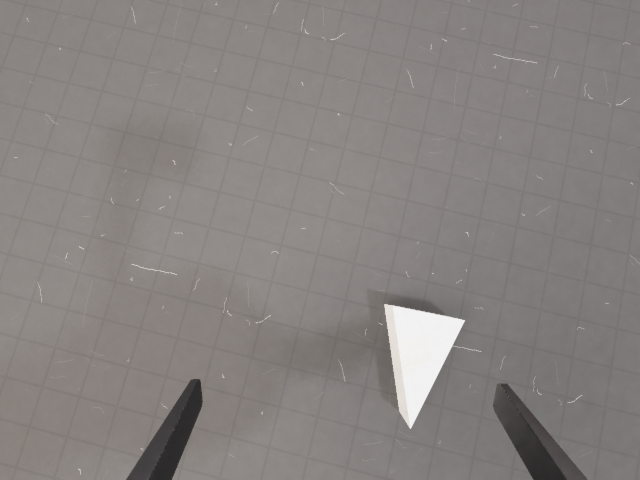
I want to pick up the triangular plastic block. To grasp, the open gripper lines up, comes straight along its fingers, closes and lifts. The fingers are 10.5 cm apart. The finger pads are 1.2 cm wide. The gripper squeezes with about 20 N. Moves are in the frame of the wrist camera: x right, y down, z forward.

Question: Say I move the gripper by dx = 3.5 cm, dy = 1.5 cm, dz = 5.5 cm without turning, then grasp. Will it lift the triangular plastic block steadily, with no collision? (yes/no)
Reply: yes
